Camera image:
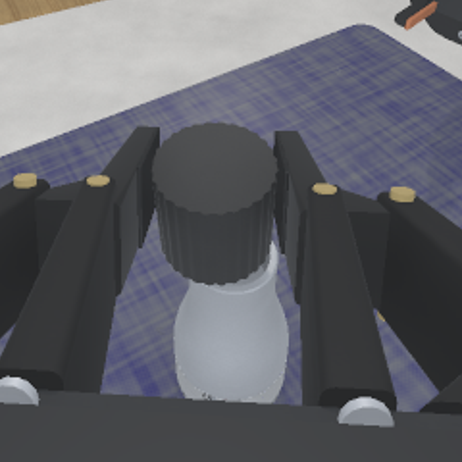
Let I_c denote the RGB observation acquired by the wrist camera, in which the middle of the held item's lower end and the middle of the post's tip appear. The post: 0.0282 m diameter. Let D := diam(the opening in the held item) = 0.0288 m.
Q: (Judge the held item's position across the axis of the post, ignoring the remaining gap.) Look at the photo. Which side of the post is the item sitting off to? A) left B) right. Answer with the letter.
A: A
